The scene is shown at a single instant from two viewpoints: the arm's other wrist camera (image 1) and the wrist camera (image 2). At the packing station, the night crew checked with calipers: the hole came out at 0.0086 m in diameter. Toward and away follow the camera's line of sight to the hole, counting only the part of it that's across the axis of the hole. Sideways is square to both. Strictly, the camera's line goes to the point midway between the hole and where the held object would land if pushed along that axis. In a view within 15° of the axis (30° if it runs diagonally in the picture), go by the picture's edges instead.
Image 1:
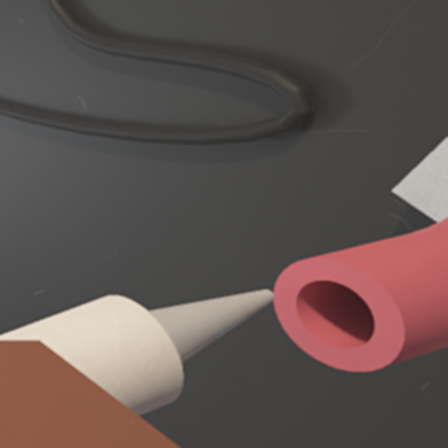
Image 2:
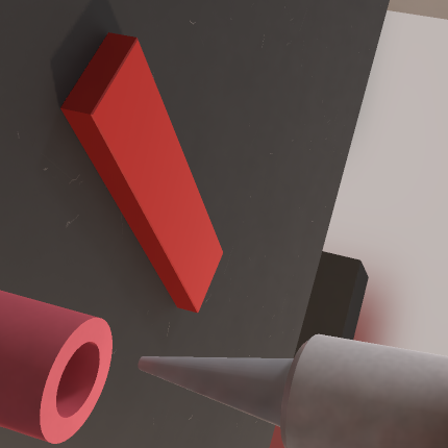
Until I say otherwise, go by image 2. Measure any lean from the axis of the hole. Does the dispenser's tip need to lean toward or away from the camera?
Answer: It needs to lean toward the camera.

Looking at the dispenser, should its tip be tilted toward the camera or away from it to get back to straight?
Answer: toward

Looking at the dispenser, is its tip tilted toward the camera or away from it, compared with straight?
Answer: away

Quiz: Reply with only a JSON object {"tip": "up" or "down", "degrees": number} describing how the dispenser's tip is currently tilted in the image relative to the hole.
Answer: {"tip": "down", "degrees": 3.8}

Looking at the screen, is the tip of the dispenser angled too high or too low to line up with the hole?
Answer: Too low

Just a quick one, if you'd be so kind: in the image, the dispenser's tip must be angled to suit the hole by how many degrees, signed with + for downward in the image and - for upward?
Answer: -3.8°

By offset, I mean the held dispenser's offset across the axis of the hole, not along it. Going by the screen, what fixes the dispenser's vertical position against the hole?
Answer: Bring it lower

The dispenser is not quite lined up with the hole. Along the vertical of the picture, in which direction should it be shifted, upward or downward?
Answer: Downward

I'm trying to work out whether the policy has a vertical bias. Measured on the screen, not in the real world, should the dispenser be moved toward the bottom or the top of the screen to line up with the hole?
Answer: Bottom

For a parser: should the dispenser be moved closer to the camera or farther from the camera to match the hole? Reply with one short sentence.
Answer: It should be moved closer to the camera.

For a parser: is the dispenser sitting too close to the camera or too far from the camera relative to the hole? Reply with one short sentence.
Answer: It is too far from the camera.

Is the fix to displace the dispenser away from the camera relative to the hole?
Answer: No
